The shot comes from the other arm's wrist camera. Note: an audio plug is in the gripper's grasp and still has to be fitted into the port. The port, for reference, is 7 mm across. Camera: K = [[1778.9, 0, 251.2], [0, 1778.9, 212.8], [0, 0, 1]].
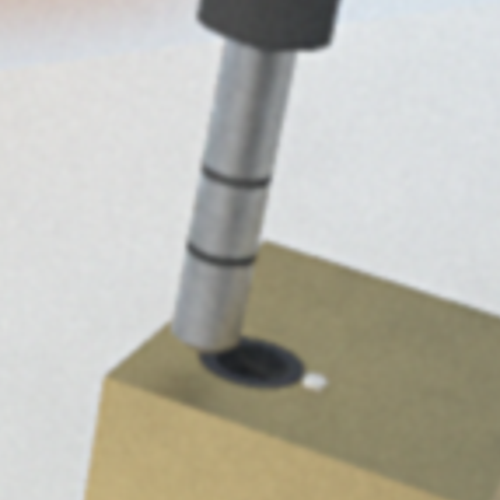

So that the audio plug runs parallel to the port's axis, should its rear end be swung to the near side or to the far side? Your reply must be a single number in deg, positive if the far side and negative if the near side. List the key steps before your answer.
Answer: If it were straight, the audio plug would be seen about 63° from end-on
It's seen about 63° from end-on
Its rear end leans 63 - 63 = 0°
Final answer: 0

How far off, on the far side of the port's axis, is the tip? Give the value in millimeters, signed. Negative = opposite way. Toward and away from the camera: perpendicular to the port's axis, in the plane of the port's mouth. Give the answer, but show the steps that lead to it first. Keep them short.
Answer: Tip at [203, 341], port at [252, 362]
Gap along the axis ≈ 2.8 mm
Pushed straight in, it lands at [199, 368]
Its miss has a component of 15.6 px to the near side
Scale that way ≈ 4.99 px/mm
Offset = 15.6 / 4.99 = 3.1 mm
Final answer: -3.1
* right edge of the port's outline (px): [288, 369]
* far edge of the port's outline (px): [254, 345]
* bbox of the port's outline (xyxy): [215, 344, 289, 380]
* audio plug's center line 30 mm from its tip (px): [264, 28]
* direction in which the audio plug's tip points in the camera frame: [-0.18, 0.91, 0.38]
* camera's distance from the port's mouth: 16.6 cm
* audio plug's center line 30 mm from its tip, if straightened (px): [261, 27]
